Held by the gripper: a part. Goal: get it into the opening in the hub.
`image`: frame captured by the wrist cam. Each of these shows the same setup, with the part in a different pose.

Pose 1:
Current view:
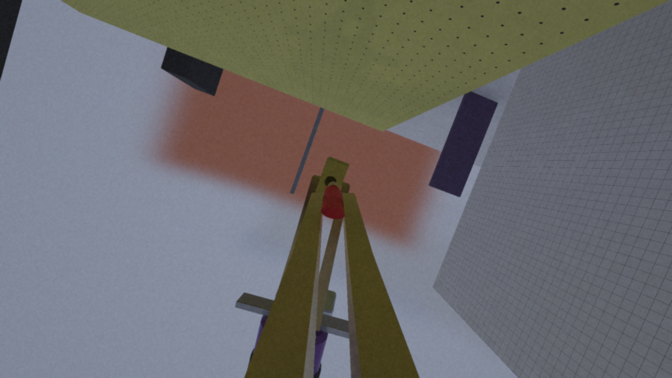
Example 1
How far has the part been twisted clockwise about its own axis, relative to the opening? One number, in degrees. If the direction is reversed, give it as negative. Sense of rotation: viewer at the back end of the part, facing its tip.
-7.1

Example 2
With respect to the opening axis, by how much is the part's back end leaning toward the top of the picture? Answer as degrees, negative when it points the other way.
+0.6

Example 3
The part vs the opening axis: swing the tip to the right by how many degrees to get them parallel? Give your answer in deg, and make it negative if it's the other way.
+5.9

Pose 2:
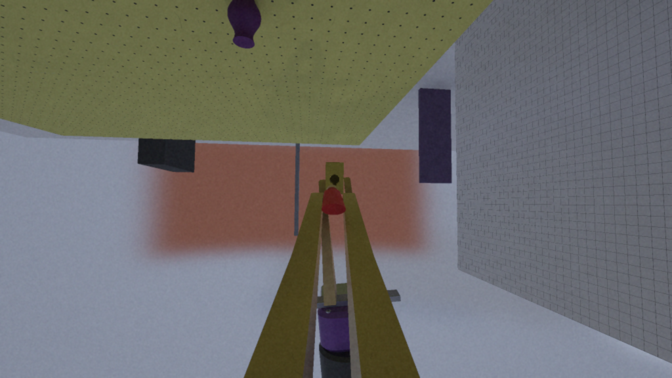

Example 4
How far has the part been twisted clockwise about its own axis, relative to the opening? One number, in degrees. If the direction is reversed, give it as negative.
-0.1

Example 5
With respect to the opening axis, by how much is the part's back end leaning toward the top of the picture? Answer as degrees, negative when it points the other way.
-1.8

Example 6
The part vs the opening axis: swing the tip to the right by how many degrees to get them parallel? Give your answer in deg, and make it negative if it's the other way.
+2.9
